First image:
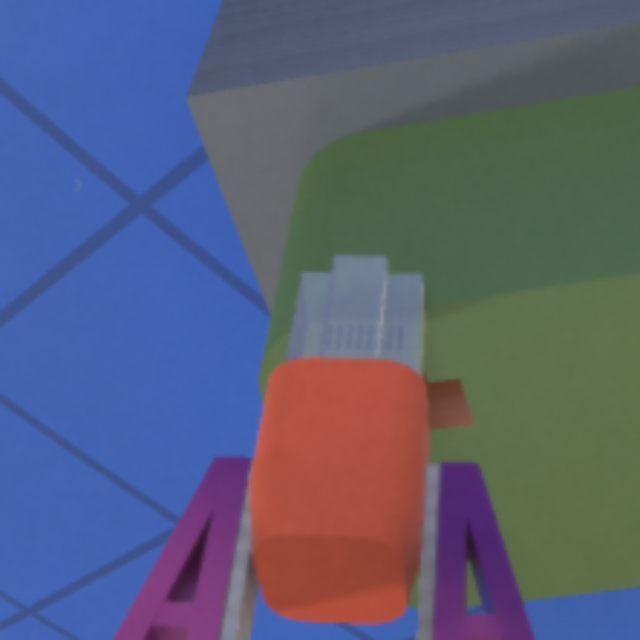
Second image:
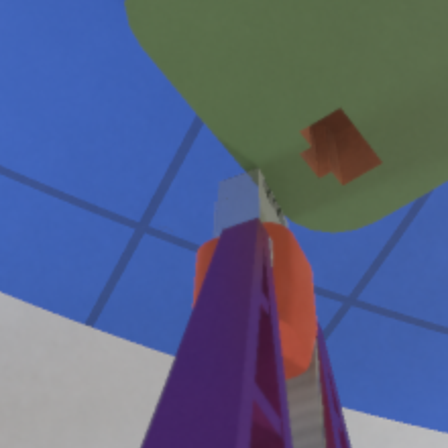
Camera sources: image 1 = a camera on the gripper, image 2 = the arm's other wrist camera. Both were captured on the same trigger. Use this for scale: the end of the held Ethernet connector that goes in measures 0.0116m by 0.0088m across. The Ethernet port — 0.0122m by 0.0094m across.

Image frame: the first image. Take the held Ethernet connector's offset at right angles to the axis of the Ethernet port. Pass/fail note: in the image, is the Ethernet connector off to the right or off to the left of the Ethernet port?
Off to the left

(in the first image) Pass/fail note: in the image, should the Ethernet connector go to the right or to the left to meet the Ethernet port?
To the right

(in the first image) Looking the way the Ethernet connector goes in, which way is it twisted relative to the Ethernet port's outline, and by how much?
Clockwise, 11°

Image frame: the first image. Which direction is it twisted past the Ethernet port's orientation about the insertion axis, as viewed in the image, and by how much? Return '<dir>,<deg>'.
clockwise,11

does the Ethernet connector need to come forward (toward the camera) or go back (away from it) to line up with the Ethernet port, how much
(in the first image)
back, 15.5 mm
